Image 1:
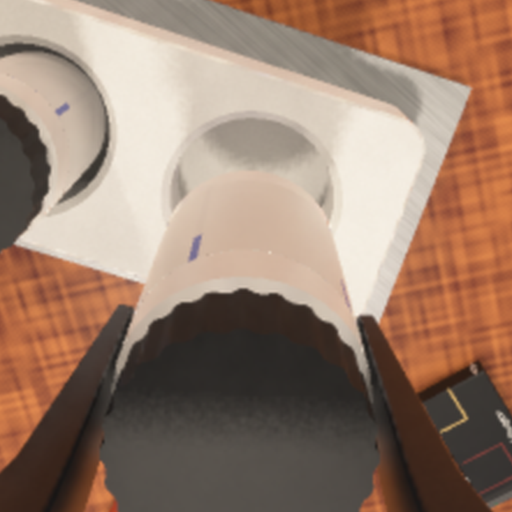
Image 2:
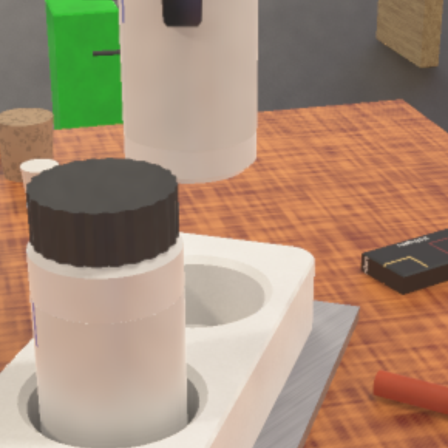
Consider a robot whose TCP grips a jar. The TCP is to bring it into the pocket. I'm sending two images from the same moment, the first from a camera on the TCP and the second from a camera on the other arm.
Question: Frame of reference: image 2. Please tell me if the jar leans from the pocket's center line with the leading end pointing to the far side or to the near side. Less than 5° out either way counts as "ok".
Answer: ok
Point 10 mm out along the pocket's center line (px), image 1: [251, 212]
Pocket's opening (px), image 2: [191, 289]
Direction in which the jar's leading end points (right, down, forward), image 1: [0.00, -0.27, 0.96]
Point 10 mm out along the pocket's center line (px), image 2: [191, 256]
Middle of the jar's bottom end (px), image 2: [190, 162]
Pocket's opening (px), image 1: [251, 201]
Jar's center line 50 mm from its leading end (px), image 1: [243, 364]
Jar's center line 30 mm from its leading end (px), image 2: [189, 49]
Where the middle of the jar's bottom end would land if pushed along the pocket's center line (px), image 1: [251, 202]
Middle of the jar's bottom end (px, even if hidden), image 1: [248, 250]
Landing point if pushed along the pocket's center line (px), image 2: [192, 289]
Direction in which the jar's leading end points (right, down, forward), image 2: [0.02, 0.91, 0.41]
